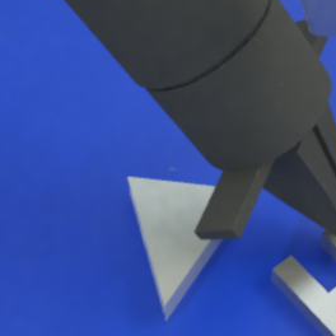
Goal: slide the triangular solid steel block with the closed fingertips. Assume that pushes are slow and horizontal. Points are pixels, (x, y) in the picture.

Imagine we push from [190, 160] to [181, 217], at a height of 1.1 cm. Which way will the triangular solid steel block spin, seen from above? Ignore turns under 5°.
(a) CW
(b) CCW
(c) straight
c
